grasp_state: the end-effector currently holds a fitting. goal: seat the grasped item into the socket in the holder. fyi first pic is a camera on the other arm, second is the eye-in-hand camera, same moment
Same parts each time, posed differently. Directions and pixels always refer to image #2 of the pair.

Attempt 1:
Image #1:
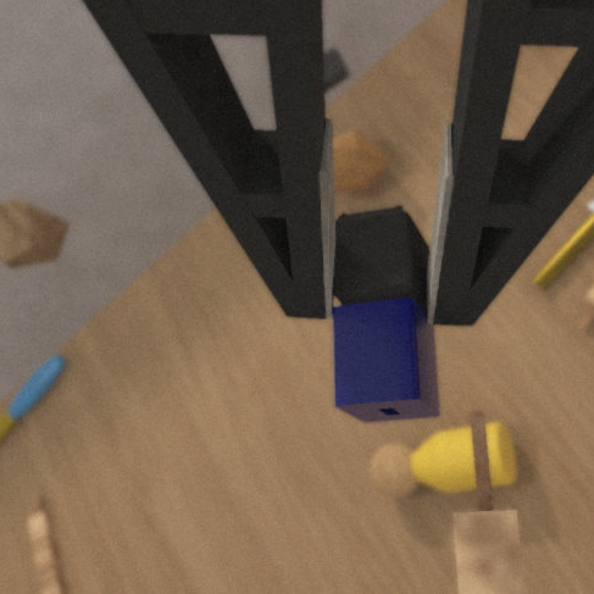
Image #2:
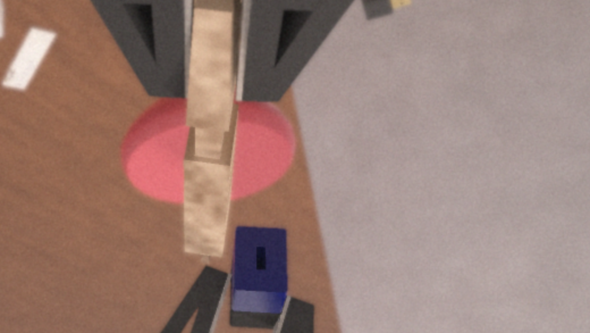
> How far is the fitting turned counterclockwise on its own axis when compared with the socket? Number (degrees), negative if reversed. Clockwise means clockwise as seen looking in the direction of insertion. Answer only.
-6

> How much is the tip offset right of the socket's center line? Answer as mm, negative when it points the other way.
-10.2
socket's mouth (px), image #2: (261, 258)
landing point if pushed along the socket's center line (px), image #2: (206, 254)

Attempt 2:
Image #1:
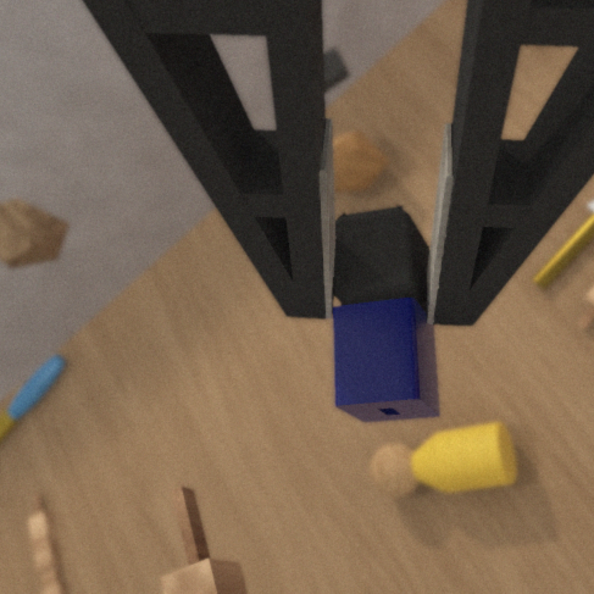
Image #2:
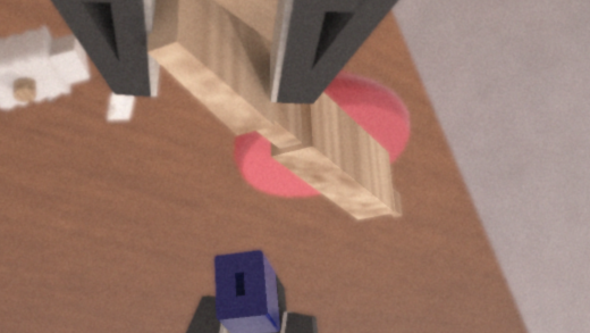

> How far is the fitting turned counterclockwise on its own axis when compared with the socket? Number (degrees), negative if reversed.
-4

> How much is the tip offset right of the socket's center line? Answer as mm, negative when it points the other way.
+32.5
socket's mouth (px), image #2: (239, 284)
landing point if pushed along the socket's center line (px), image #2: (400, 219)
